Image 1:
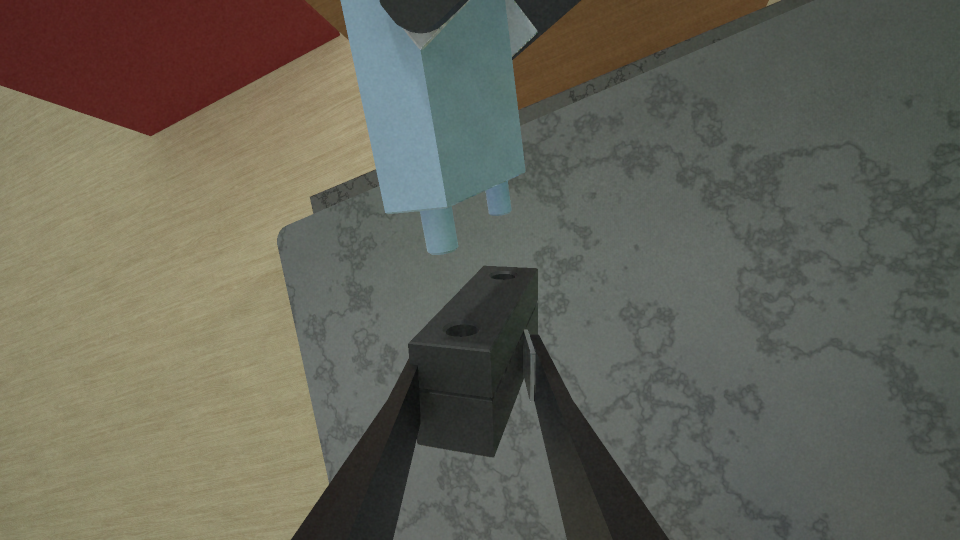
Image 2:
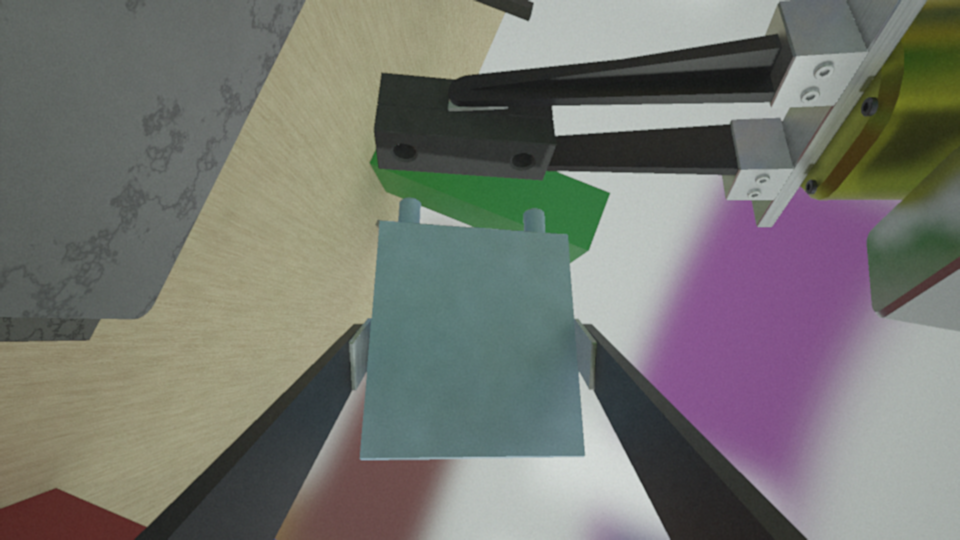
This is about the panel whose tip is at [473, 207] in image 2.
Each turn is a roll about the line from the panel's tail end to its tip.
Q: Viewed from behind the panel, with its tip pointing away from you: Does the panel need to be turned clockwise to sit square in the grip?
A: no

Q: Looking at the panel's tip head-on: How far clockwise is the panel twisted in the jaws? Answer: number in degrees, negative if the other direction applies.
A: -9.5

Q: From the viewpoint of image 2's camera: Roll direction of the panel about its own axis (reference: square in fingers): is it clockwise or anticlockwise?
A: clockwise

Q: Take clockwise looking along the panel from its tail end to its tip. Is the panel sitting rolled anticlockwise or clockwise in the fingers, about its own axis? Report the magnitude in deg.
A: 9.5 degrees clockwise
